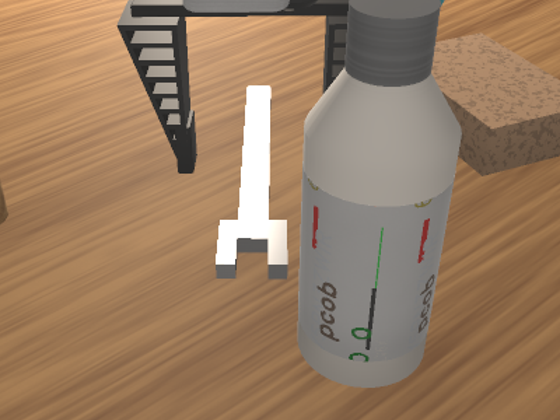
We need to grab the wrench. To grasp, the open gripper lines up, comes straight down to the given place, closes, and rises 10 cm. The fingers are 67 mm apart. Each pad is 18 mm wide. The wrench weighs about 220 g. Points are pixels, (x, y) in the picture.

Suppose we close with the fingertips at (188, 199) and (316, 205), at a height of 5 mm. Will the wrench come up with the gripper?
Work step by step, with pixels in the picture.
Way in: clear.
The fingers overlap it by 4 mm from their tips.
Width at the pads: 15 mm
Once gripped, the pads press on it head-on.
Weight: about 220 g
Center of mass: (255, 174), 26 mm horizontally from the middle of where it's gripped
The pads can hold that.
Answer: Yes.
